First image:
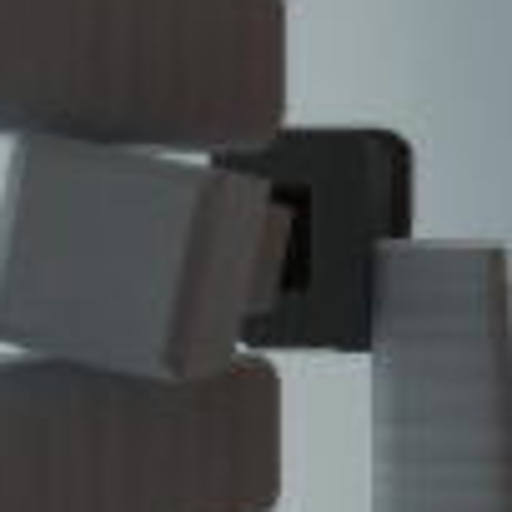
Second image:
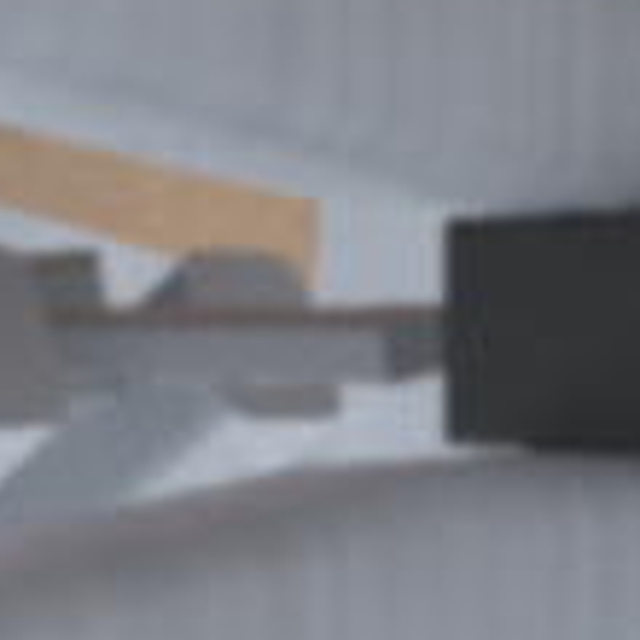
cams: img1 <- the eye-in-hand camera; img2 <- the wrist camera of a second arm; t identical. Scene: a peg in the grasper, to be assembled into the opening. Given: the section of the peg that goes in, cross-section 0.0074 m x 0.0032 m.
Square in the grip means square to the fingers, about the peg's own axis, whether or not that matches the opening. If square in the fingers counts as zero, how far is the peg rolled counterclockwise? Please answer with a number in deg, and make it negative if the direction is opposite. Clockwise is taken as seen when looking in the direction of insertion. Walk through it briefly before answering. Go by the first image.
Across its tip, its midline runs from (250, 305) to (271, 204)
Square in the fingers, that would run from (260, 307) to (261, 203)
So it's rolled about 11° clockwise
Answer: -11
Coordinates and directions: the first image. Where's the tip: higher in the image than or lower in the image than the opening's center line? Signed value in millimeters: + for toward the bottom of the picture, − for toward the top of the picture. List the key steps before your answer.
Tip at (261, 255), opening at (286, 237)
Gap along the axis ≈ 7.9 mm
Pushed straight in, it lands at (276, 255)
Its miss has a component of 17.4 px toward the bottom of the picture
Scale that way ≈ 13.33 px/mm
Offset = 17.4 / 13.33 = 1.3 mm
Answer: 1.3
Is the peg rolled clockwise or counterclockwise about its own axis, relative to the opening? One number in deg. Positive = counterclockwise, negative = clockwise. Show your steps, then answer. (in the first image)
Across its tip, its midline runs from (250, 305) to (271, 204)
Matched to the opening, that would run from (260, 307) to (261, 203)
So it's rolled about 11° clockwise
Answer: -11
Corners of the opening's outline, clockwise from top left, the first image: (262, 185), (311, 185), (310, 290), (261, 289)
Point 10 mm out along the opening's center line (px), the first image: (266, 236)
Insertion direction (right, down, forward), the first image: [0.20, -0.03, 0.98]
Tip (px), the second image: (434, 344)
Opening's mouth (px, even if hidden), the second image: (554, 332)
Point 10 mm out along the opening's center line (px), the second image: (427, 331)
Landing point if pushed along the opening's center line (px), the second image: (536, 345)
